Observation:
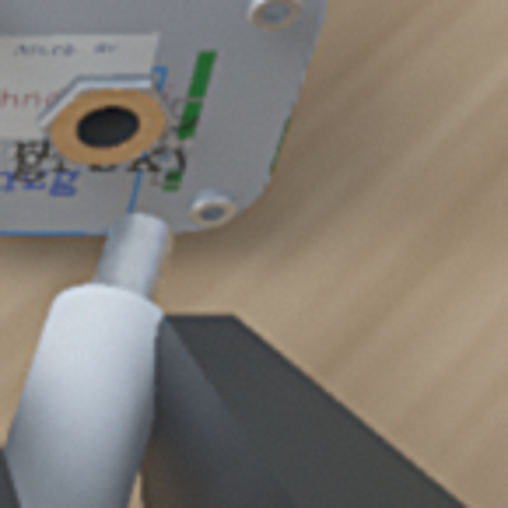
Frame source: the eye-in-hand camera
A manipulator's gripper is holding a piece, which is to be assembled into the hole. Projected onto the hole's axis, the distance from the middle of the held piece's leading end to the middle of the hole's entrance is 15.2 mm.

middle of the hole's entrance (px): (107, 127)
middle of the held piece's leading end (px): (144, 227)
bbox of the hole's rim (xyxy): [74, 105, 140, 148]
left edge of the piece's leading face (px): (123, 225)
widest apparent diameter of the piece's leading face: 45 px
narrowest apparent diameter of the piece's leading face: 27 px
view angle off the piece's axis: 51°
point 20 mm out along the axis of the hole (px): (136, 296)
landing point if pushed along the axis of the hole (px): (121, 100)

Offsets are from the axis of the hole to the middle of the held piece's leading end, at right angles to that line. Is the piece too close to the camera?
Yes.

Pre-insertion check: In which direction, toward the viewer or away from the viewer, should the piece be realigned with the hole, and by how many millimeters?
Away from the viewer, 3.3 mm

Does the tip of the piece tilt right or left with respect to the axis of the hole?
right

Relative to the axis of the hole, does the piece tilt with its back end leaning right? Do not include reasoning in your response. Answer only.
no

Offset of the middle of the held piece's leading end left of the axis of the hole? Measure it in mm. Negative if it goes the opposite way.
-1.7
